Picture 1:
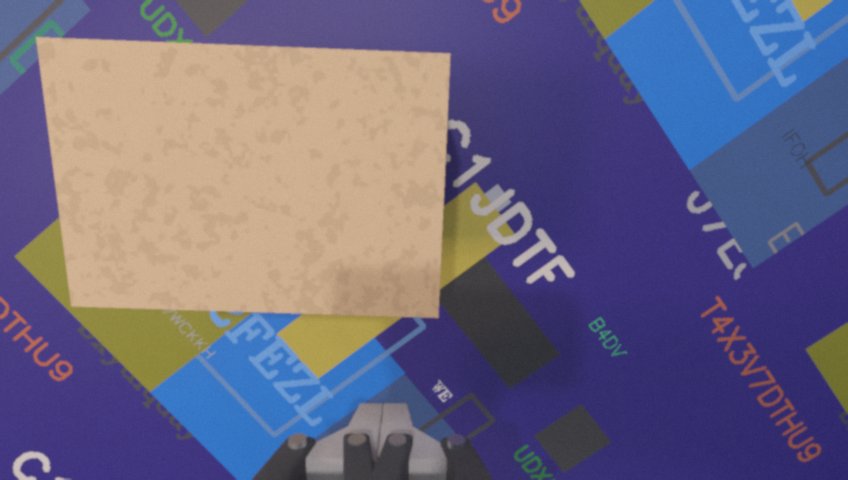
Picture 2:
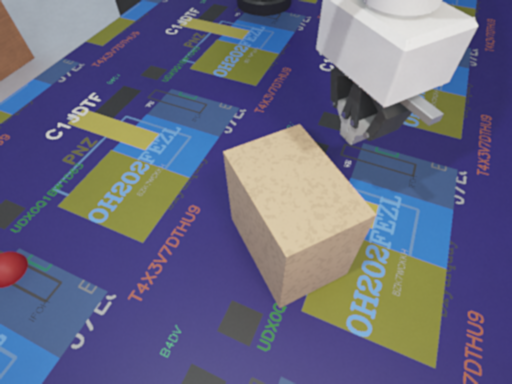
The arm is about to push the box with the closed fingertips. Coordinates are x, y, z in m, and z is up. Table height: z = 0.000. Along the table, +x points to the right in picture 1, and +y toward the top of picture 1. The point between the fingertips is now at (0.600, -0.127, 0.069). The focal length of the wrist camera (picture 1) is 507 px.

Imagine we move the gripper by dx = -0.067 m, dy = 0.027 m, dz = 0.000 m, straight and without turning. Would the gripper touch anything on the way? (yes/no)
no

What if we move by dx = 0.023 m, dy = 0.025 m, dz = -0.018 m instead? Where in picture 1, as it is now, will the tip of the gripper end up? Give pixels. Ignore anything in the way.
(456, 334)

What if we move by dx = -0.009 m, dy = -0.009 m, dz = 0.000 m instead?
(353, 463)
